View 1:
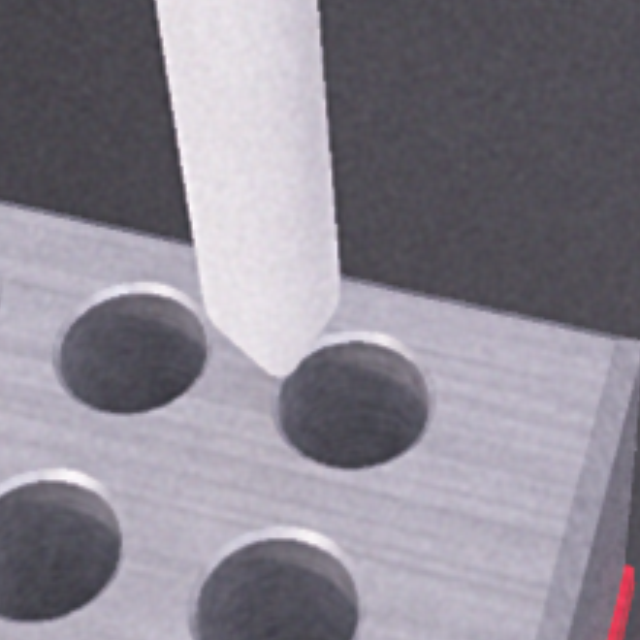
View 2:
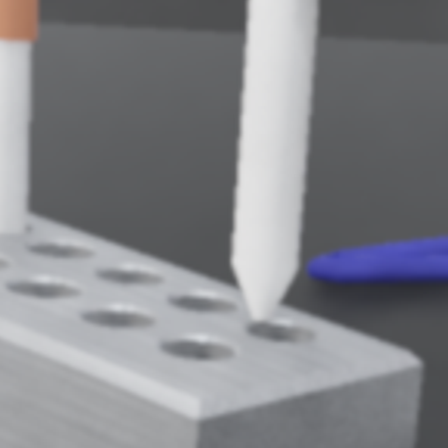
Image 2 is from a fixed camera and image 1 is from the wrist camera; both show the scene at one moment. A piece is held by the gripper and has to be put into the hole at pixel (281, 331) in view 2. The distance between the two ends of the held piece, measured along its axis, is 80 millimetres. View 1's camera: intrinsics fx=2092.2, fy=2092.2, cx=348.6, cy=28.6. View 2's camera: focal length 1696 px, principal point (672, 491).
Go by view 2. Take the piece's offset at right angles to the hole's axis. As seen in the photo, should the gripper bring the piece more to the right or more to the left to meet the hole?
It should bring it more to the right.
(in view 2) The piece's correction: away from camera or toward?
Toward the camera.
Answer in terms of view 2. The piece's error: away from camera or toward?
Away from the camera.
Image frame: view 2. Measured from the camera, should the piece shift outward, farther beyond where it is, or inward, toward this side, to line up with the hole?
Inward
